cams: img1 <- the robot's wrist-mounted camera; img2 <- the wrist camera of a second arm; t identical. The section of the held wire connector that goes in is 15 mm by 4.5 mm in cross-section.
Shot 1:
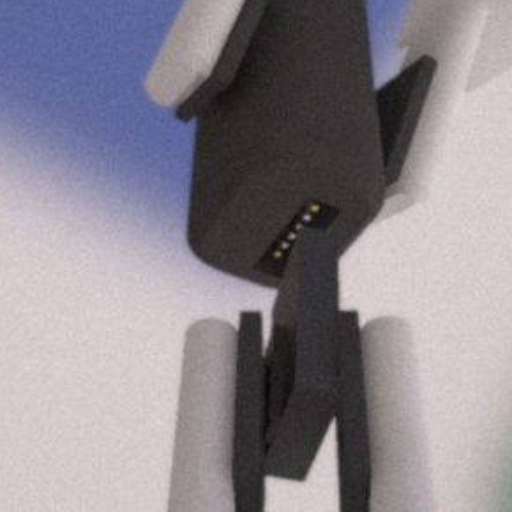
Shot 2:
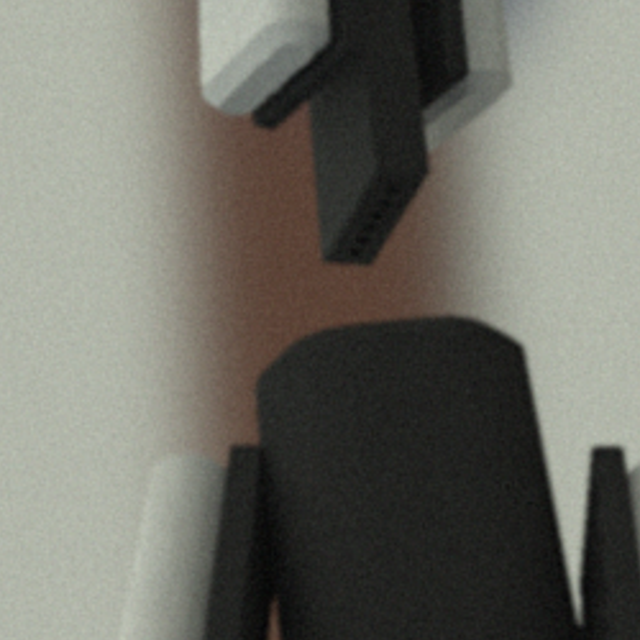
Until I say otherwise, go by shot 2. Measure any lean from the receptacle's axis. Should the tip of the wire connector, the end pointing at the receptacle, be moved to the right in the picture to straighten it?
Yes

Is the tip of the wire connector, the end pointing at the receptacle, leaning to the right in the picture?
No

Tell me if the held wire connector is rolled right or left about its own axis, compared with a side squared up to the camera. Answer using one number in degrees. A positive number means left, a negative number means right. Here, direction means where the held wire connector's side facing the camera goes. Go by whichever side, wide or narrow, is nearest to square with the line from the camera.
-21

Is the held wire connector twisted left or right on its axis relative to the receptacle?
right

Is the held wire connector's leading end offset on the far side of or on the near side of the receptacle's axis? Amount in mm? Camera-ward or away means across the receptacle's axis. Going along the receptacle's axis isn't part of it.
near side, 7 mm

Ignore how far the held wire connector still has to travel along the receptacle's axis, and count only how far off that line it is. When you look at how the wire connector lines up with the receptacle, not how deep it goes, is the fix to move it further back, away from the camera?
Yes

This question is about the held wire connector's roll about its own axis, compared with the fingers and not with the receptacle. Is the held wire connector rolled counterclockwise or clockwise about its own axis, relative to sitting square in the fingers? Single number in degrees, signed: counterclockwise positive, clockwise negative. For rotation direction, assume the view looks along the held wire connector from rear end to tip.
-14

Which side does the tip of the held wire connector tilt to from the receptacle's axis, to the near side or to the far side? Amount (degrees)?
0 deg
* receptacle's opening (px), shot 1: (296, 240)
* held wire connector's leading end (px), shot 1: (304, 270)
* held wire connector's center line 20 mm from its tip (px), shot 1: (300, 415)
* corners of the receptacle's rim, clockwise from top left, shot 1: (308, 196), (343, 209), (284, 280), (251, 268)
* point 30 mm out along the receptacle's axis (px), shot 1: (299, 442)
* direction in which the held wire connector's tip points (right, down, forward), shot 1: [0.06, -0.67, 0.74]
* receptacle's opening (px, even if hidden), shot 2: (354, 391)
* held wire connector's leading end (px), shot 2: (374, 222)
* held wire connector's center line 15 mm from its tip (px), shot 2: (358, 71)
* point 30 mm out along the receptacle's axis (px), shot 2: (313, 89)
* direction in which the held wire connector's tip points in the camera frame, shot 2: [0.09, 0.87, -0.48]
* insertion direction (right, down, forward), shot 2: [0.13, 0.87, -0.48]
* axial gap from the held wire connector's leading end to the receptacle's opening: 12 mm
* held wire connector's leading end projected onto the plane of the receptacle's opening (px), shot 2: (393, 352)
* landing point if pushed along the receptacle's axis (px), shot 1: (302, 200)

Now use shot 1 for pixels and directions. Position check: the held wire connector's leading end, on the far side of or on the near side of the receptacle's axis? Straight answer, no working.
near side

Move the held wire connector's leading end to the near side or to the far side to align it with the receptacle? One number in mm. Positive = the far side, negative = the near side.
7

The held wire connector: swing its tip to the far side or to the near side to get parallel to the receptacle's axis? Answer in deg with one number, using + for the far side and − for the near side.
-1
